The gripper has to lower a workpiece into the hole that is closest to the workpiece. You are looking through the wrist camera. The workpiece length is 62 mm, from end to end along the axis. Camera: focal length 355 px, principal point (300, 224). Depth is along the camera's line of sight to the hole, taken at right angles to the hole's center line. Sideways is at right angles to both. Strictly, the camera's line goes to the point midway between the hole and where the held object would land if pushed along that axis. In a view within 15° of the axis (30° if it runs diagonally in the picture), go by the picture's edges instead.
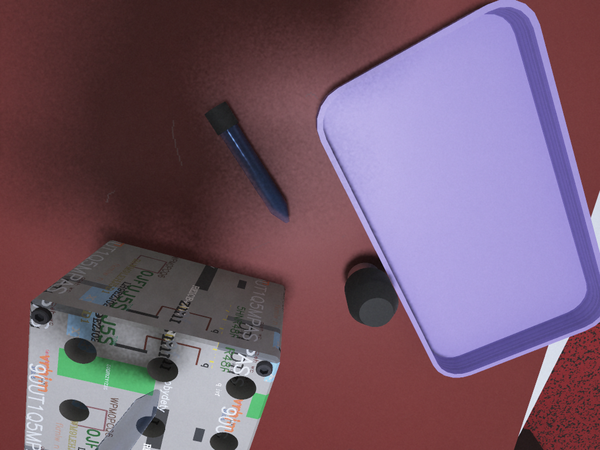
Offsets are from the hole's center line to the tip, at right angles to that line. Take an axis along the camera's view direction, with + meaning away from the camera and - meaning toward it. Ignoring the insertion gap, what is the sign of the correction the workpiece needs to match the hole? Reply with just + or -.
-

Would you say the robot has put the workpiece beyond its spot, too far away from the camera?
Yes

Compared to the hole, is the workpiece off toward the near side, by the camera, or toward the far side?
Toward the far side, 3.1 mm.

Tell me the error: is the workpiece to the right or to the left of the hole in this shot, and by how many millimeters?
To the right, 1.9 millimeters

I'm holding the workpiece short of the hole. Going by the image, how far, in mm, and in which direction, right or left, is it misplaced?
1.9 mm, right

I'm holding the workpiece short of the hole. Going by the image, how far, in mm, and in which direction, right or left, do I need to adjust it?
1.9 mm, left

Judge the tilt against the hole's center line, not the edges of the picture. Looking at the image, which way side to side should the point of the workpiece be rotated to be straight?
Left

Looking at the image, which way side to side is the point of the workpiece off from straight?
Right

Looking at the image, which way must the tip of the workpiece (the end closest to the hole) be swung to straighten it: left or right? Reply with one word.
left
